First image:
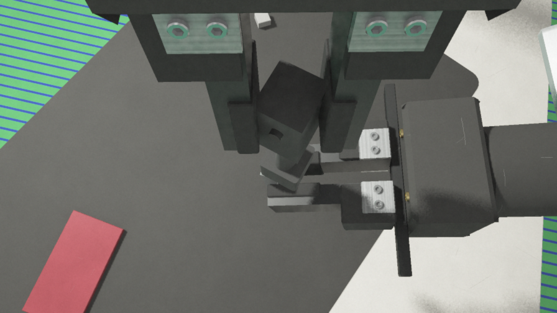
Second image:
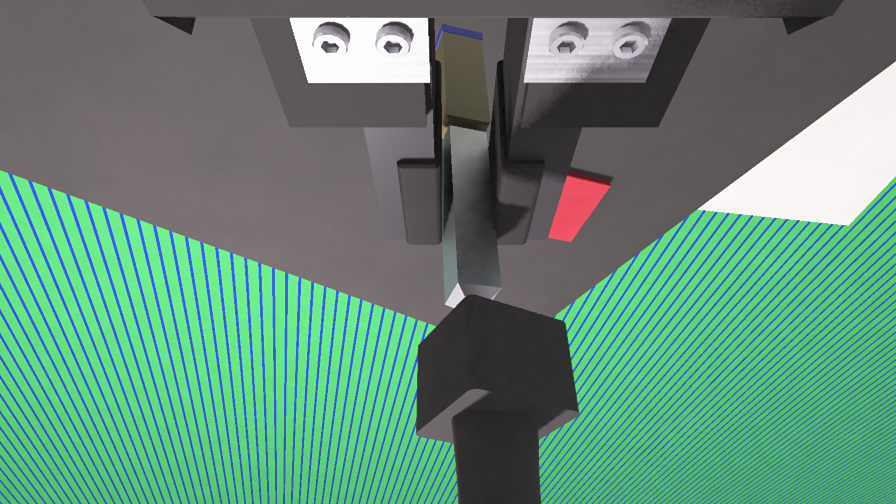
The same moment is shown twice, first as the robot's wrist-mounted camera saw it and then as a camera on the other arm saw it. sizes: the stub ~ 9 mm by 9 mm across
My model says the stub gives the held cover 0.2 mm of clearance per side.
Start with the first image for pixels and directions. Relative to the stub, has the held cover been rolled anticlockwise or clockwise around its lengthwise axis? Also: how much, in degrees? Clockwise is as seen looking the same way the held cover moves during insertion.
clockwise, 11°
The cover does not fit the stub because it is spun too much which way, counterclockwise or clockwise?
clockwise
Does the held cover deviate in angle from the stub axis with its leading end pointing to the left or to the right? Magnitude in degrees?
left, 5°
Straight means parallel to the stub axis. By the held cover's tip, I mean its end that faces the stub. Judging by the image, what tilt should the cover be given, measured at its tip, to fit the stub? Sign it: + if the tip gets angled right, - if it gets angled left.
5°
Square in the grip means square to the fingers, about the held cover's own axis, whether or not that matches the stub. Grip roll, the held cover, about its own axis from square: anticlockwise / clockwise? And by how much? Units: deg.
clockwise, 29°
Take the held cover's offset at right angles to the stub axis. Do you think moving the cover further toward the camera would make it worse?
Yes
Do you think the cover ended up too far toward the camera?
Yes
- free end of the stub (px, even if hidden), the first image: (270, 168)
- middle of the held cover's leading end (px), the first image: (286, 166)
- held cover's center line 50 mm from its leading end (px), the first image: (288, 129)
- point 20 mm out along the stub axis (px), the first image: (265, 158)
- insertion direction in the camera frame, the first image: [0.09, 0.28, 0.96]
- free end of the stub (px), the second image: (473, 304)
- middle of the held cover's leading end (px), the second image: (489, 334)
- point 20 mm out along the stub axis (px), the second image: (479, 401)
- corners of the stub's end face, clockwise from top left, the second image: (464, 296), (490, 299), (481, 311), (456, 309)
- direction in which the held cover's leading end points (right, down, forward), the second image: [-0.01, -0.78, 0.62]
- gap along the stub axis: 1.14 cm
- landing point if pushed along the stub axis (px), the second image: (485, 278)
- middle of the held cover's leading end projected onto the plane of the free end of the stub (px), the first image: (288, 171)
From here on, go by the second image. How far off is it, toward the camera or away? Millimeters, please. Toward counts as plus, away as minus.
+9.5 mm
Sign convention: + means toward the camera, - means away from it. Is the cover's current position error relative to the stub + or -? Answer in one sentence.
The error is +.
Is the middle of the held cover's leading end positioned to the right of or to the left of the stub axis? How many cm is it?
right, 0.27 cm
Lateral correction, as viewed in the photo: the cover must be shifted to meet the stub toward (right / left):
Left
